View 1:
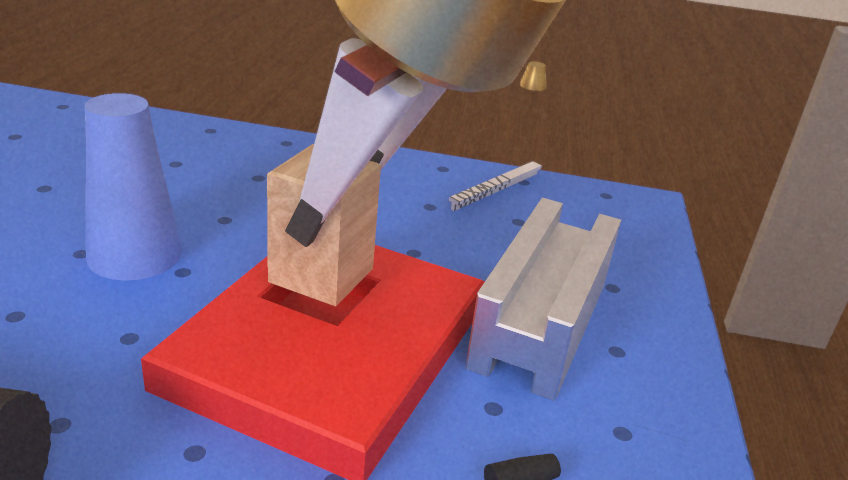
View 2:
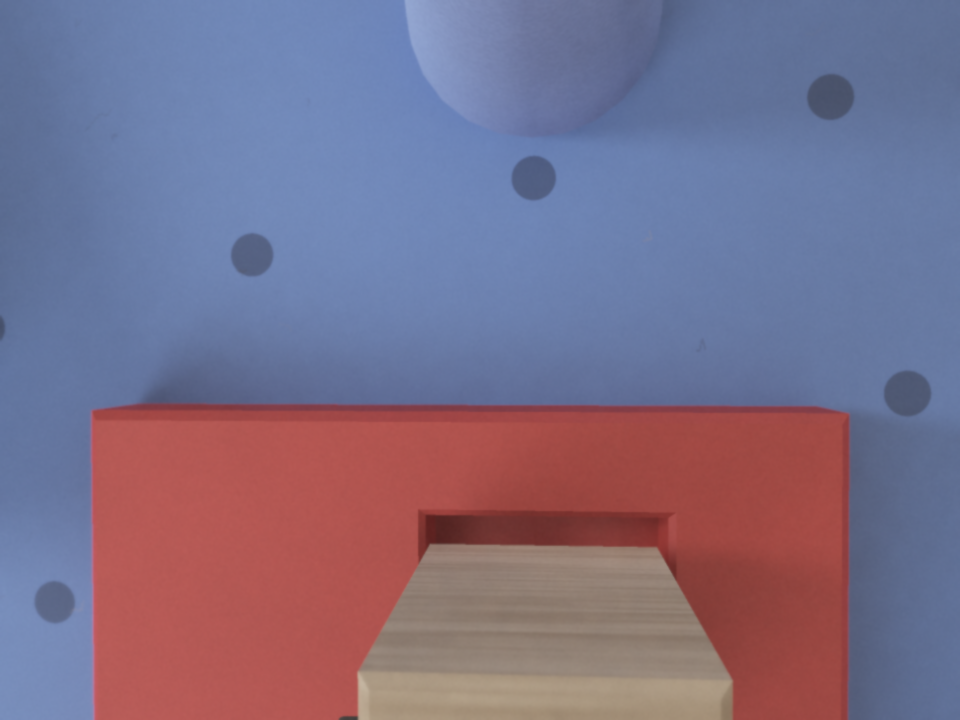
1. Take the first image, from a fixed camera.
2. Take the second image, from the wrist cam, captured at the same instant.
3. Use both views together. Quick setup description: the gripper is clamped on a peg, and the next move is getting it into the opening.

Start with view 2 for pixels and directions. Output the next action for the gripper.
It's lined up and straight, so push it straight in.
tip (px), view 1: [321, 277]
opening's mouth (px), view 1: [320, 287]
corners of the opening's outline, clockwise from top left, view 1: [260, 295], [306, 255], [378, 279], [337, 324]
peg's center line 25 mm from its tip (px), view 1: [323, 226]
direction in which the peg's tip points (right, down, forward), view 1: [-0.10, 0.85, 0.52]
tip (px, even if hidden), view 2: [542, 655]
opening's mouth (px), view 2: [545, 639]
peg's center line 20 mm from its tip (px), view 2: [542, 712]
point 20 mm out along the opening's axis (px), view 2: [545, 690]
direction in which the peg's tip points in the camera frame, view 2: [0.07, -0.02, 1.00]
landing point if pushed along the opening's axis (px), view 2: [542, 641]
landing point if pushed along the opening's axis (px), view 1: [321, 288]
